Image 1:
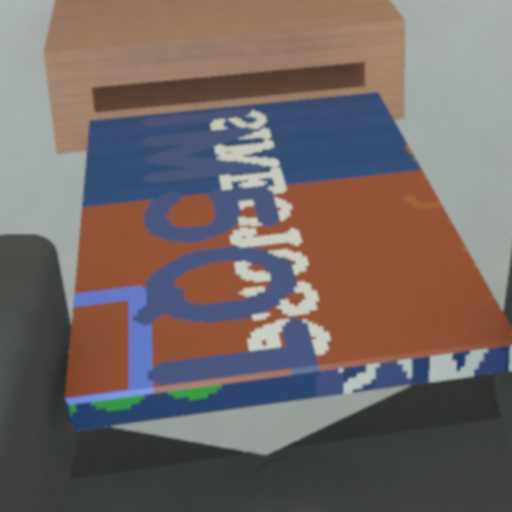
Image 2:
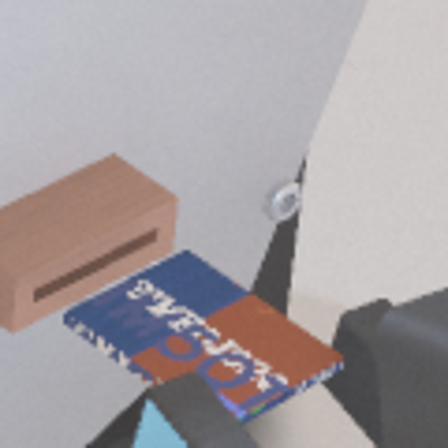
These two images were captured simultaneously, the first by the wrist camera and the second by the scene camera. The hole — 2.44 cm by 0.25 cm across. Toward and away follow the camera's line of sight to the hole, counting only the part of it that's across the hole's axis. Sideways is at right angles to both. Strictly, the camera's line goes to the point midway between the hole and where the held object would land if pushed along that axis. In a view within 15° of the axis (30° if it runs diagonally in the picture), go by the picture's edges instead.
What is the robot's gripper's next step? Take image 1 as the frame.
It's lined up and straight, so slide it straight in.
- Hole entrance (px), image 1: (231, 87)
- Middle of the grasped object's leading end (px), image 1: (236, 116)
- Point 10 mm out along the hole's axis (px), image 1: (243, 139)
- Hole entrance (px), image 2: (96, 265)
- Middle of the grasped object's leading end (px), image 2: (124, 285)
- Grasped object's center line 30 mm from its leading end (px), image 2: (274, 389)
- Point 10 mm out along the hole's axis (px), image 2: (144, 299)
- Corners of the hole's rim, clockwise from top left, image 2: (34, 289), (158, 227), (156, 240), (33, 303)
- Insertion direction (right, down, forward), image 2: [-0.70, -0.41, 0.58]
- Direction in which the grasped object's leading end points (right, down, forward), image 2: [-0.70, -0.41, 0.58]
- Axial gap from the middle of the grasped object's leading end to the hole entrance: 6.0 mm
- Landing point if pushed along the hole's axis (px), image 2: (95, 264)
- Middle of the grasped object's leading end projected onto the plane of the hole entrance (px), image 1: (230, 85)
